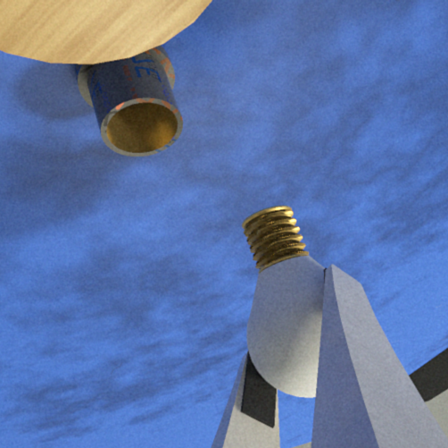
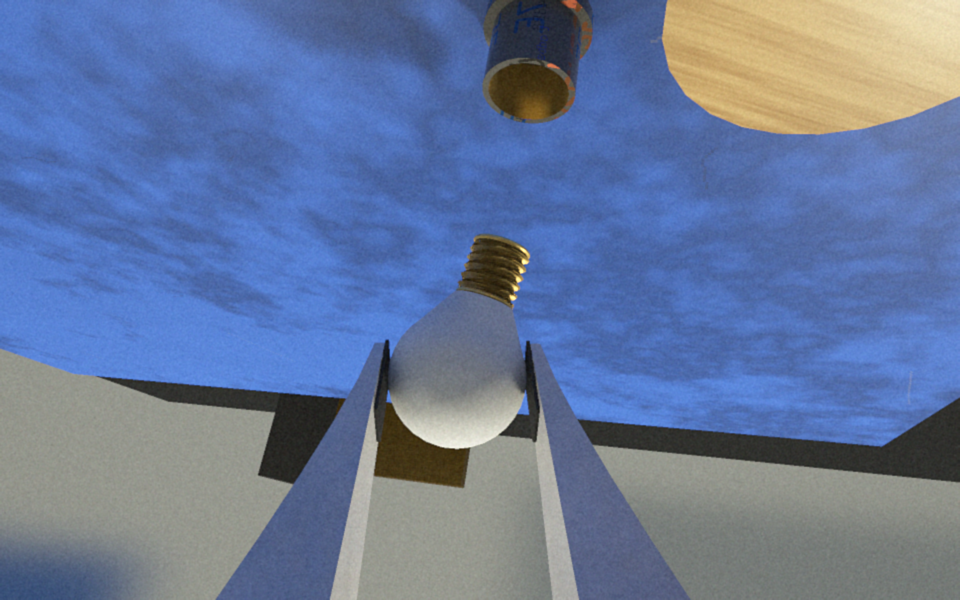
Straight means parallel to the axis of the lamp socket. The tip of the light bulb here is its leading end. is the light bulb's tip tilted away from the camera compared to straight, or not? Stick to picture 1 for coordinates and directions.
no

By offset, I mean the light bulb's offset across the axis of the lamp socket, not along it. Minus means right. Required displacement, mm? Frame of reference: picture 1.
20 mm

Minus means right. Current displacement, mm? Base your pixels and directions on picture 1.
-20 mm

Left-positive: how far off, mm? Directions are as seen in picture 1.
-20 mm

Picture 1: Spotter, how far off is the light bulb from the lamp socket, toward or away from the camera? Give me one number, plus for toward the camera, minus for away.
-24 mm
